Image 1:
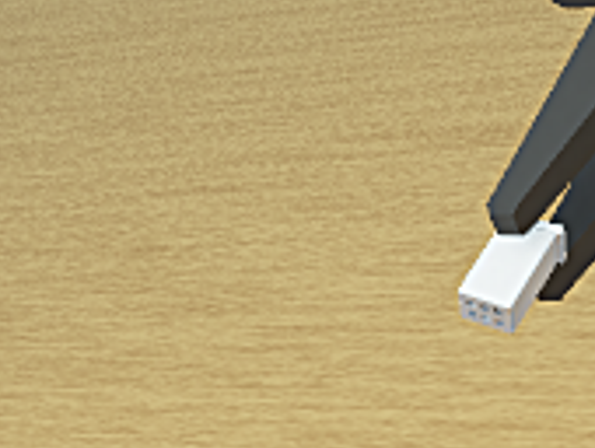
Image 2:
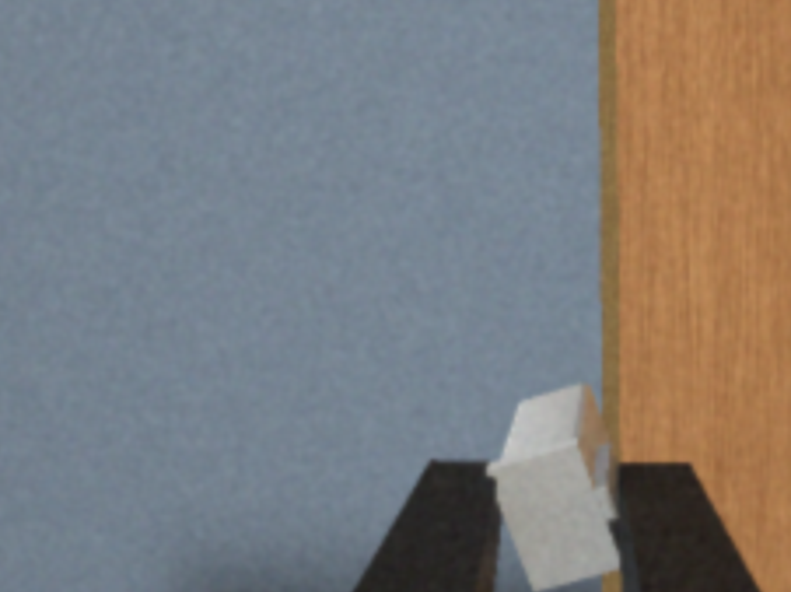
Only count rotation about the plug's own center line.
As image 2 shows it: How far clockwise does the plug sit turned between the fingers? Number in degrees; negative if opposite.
-20
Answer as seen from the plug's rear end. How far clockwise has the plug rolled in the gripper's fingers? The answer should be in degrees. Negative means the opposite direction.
-20
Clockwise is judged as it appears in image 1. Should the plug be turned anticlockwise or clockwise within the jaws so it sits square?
anticlockwise
